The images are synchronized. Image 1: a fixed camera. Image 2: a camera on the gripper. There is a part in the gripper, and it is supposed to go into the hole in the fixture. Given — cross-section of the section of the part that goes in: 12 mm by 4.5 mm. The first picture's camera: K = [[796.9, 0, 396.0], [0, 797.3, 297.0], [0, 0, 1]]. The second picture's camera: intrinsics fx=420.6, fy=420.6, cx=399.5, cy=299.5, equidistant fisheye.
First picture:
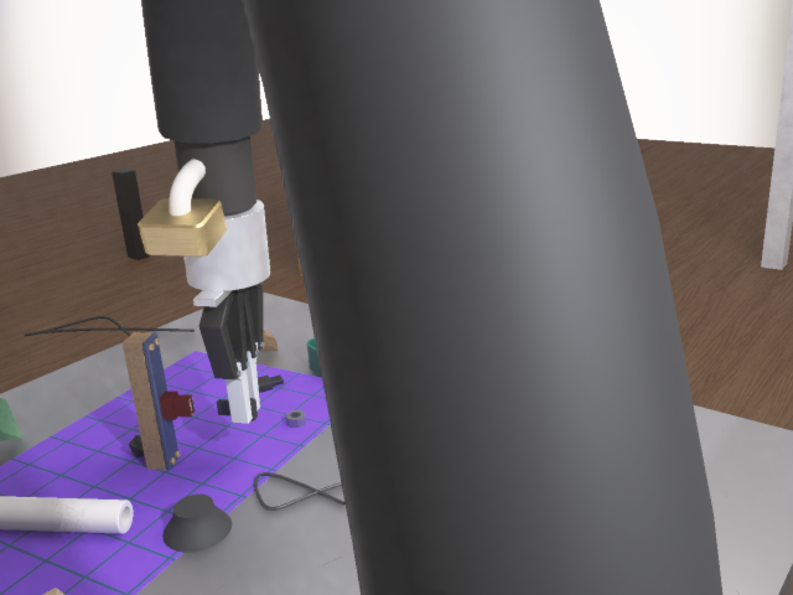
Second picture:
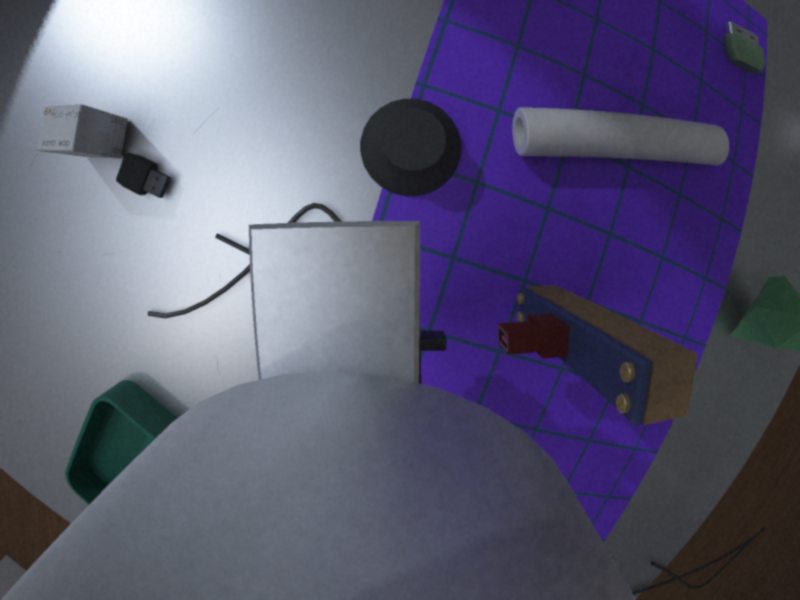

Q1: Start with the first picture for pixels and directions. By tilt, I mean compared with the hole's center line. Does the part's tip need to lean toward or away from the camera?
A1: It needs to lean toward the camera.
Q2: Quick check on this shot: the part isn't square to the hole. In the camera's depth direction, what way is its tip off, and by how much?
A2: Away from the camera, 2°
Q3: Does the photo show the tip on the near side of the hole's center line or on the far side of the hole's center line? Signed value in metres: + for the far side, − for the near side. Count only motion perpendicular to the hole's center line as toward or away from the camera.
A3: -0.001
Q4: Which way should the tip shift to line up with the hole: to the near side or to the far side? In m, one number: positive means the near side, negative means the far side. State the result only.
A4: -0.001
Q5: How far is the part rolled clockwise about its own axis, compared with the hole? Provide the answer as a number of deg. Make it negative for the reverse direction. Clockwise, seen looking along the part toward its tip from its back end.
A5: -1
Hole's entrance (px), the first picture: x=191, y=406
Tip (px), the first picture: x=218, y=407
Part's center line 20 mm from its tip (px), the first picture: x=241, y=408
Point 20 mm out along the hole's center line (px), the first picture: x=215, y=406
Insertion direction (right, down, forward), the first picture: [-0.99, 0.00, 0.16]
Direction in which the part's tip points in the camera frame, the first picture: [-0.98, -0.04, 0.20]
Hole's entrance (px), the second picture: x=503, y=338
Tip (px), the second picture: x=445, y=340
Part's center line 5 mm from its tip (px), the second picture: x=431, y=340
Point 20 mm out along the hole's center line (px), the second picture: x=451, y=341
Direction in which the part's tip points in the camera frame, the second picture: [1.00, 0.00, 0.00]
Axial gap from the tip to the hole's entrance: 0.022 m
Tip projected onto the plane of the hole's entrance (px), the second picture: x=503, y=336
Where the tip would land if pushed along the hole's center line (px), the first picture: x=191, y=406
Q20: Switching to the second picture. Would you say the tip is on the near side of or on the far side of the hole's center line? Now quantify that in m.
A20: 0.000 m
